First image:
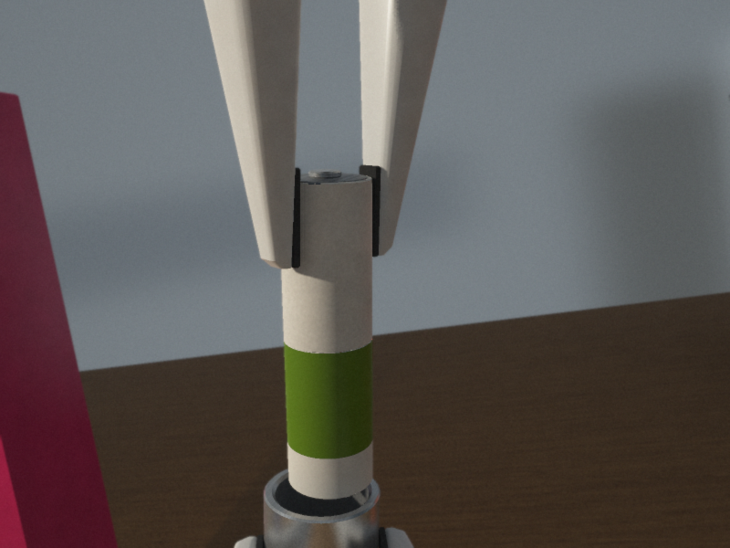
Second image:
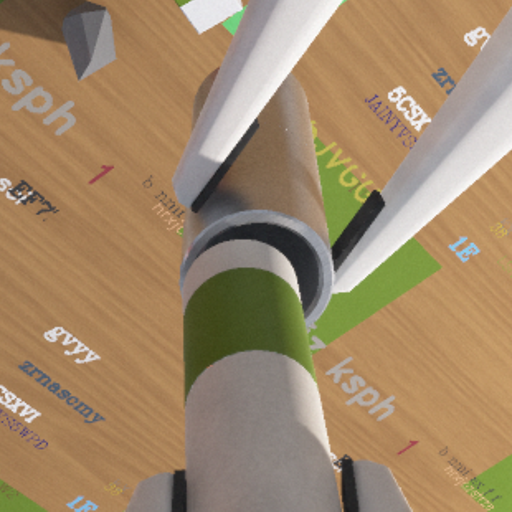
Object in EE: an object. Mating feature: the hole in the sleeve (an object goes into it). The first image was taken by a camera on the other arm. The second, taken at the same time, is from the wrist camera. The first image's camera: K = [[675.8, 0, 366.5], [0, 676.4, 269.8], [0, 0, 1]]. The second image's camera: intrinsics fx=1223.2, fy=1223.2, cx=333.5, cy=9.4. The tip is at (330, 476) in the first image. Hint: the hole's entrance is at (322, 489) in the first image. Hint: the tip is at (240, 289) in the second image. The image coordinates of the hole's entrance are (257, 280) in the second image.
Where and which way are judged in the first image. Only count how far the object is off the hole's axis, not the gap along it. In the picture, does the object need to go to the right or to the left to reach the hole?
It needs to go to the left.
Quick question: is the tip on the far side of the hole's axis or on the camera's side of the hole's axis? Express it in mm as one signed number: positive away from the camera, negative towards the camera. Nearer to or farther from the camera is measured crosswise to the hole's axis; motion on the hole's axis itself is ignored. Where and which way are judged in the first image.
2.1
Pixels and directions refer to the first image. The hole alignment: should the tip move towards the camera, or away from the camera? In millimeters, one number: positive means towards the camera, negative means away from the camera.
2.1
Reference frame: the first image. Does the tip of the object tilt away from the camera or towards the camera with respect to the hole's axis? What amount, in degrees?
2° away
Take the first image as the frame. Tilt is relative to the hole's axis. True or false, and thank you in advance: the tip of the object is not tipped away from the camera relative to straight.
False
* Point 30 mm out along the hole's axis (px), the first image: (323, 355)
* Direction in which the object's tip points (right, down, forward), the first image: [0.00, 0.97, 0.24]
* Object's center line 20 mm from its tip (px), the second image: (247, 360)
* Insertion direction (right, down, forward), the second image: [-0.08, -0.30, 0.95]
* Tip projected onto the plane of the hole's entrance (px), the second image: (240, 284)
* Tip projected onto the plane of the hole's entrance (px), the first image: (330, 484)
